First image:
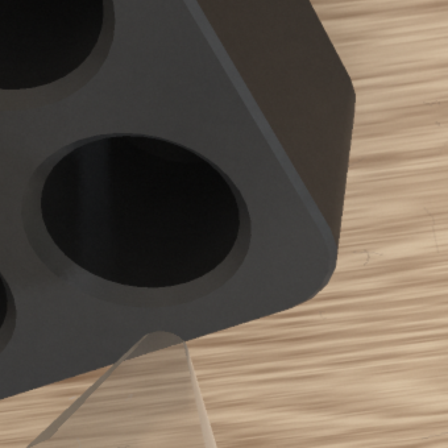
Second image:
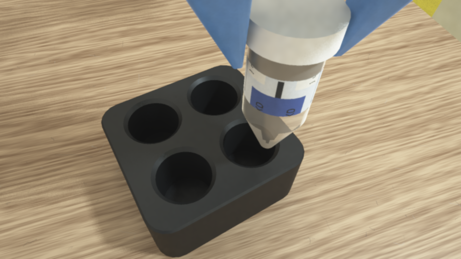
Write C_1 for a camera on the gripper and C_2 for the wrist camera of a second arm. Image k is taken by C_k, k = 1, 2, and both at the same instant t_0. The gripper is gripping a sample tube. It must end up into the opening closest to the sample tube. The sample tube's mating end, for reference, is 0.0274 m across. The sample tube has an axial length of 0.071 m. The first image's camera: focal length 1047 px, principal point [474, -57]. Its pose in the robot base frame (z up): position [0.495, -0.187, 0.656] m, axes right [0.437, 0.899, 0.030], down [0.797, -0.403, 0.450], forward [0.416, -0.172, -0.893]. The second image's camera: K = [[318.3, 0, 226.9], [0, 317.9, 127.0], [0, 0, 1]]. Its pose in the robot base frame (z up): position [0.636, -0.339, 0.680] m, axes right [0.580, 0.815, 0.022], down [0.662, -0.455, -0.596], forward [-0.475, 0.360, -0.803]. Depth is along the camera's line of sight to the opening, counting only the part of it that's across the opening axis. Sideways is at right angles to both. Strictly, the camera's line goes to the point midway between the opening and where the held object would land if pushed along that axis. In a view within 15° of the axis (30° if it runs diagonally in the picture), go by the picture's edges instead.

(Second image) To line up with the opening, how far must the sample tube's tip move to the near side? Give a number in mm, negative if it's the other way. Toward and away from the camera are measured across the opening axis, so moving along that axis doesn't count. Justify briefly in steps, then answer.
The second image: tip at [266, 142], opening at [249, 141]
The first image: tip at [162, 350], opening at [137, 224]
Let g be the gap along the axis, d the offset away from the second image's camera, and s the offset to the right in the second image
s ≈ 8.7 mm
In the second image it looks 0.6 mm out along the axis: 0.57 g + 0.82 d - 0.04 s = 0.6
In the first image it looks 14.6 mm out along the axis: 0.69 g - 0.72 d - 0.03 s = 14.6
Solving: g = 13.2 mm, d = -8.0 mm
Final answer: -8.0
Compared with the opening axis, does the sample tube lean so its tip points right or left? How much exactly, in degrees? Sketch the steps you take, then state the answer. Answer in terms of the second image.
Tip at [266, 142]
50 mm back along its center line: [284, 60]
If it were straight, that would be at [284, 64]
The difference has a component of 0.2 px right
At about 2.83 px/mm, that's 0.2 / 2.83 = 0.1 mm
Its rear end leans asin(0.1 / 50) = 0° that way
Final answer: 0°
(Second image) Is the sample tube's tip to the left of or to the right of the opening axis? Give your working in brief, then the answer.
Tip at [266, 142], opening at [249, 141]
Gap along the axis ≈ 13.2 mm
Pushed straight in, it lands at [263, 156]
Its miss has a component of 16.7 px right
Scale that way ≈ 1.92 px/mm
Offset = 16.7 / 1.92 = 8.7 mm
Final answer: right
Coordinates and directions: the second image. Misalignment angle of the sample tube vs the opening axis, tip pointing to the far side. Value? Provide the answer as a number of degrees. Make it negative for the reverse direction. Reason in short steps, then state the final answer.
Tip at [266, 142]
50 mm back along its center line: [284, 60]
If it were straight, that would be at [284, 64]
The difference has a component of 3.9 px to the far side
At about 1.88 px/mm, that's 3.9 / 1.88 = 2.1 mm
Its rear end leans asin(2.1 / 50) = 2° that way, so its tip points to the near side
Final answer: -2
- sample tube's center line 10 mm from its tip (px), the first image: [144, 410]
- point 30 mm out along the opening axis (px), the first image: [71, 401]
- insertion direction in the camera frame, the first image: [-0.03, -0.45, 0.89]
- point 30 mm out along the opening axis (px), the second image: [254, 104]
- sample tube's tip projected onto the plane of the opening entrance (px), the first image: [183, 278]
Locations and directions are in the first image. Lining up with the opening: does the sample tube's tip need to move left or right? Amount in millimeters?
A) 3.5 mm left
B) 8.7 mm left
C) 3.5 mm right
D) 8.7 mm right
B
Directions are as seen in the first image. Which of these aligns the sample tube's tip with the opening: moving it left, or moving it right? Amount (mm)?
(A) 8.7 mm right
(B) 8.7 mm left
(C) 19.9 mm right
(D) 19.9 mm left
B
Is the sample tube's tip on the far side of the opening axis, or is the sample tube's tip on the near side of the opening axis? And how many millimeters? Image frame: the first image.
far side, 7.9 mm
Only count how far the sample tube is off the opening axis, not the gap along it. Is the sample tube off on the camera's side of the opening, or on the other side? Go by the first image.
the other side
